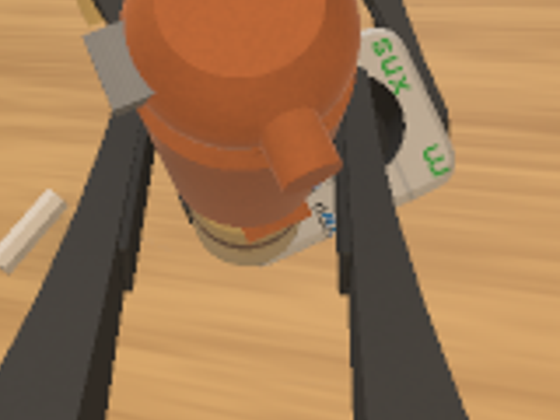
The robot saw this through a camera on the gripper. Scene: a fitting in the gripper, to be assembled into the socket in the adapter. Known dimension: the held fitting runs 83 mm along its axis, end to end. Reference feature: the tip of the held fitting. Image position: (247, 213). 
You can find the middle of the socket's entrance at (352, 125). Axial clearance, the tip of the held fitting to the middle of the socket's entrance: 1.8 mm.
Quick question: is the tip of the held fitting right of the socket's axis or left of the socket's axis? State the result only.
Left
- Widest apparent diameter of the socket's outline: 107 px
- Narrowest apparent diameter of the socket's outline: 104 px
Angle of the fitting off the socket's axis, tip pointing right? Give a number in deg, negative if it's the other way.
1
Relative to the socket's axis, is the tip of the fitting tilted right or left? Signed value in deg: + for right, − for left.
1
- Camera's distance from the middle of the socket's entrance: 18.0 cm
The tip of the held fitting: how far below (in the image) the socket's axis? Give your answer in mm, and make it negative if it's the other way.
15.8
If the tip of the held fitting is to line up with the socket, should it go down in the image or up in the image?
Up
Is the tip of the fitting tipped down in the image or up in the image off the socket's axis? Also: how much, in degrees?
Down, 10°
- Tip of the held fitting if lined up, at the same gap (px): (353, 123)
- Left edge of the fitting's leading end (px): (195, 213)
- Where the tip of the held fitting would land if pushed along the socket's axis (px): (247, 213)
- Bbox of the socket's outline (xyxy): [299, 72, 405, 178]
